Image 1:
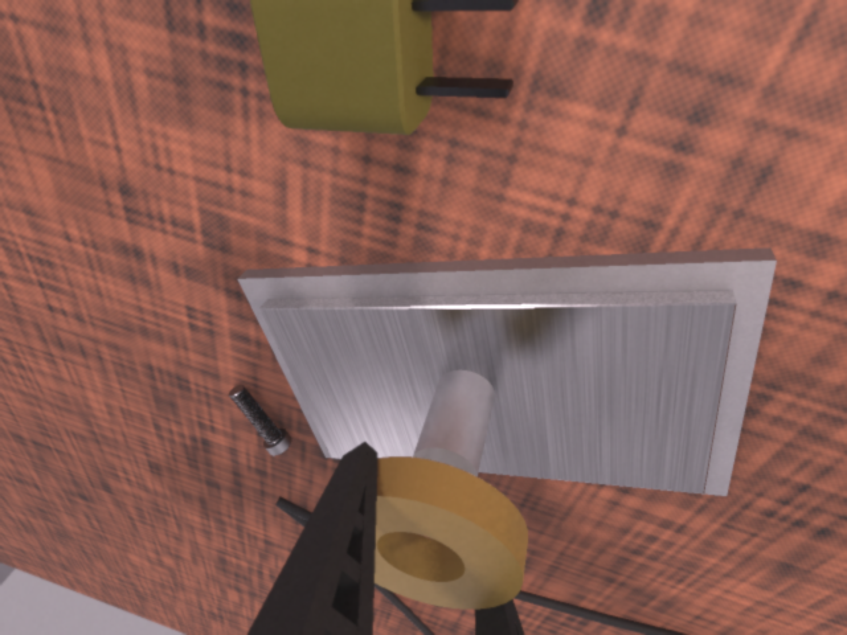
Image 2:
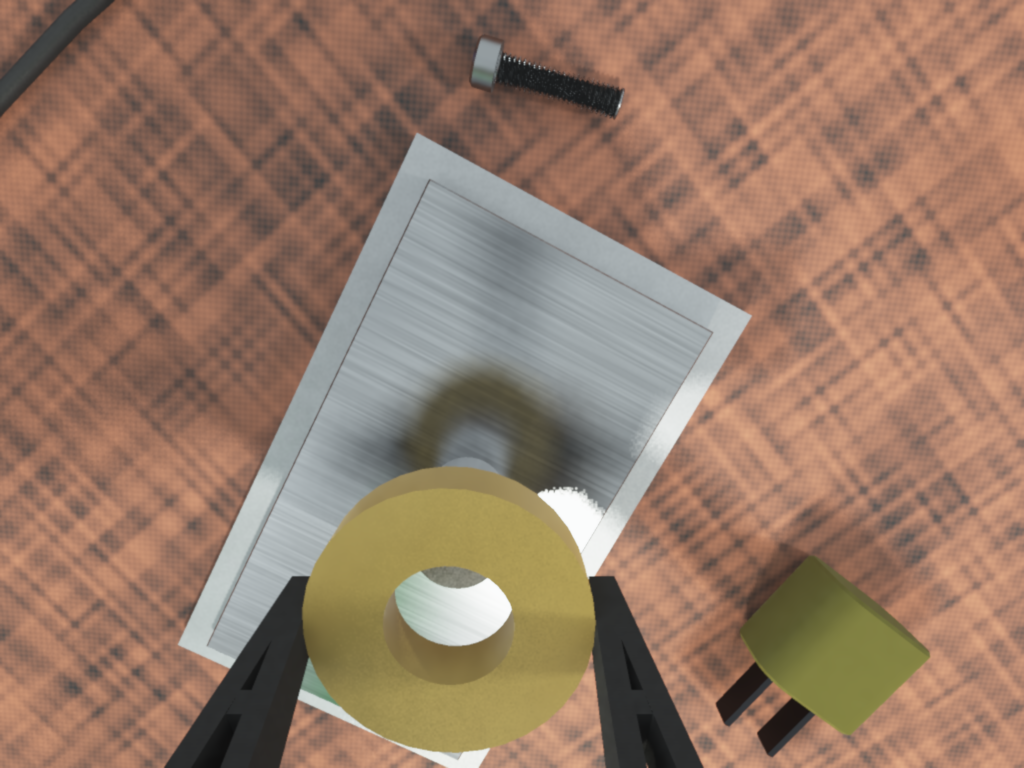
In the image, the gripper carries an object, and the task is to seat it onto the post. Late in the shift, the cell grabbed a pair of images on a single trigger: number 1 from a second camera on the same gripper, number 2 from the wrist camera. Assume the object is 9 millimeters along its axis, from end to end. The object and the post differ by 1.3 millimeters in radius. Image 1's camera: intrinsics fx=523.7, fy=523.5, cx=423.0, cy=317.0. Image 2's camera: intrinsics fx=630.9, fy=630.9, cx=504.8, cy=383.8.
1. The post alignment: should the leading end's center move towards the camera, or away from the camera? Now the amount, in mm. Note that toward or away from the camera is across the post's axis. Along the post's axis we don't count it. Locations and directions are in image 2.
0.9 mm towards
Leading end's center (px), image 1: (431, 516)
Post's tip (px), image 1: (443, 469)
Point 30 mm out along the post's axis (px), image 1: (406, 603)
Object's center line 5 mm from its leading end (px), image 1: (425, 538)
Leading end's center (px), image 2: (454, 592)
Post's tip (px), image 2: (457, 547)
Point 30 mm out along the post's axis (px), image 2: (436, 658)
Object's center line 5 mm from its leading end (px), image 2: (451, 610)
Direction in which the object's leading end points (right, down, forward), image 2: [0.01, -0.20, 0.98]
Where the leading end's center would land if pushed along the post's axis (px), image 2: (461, 553)
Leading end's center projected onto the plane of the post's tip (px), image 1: (445, 467)
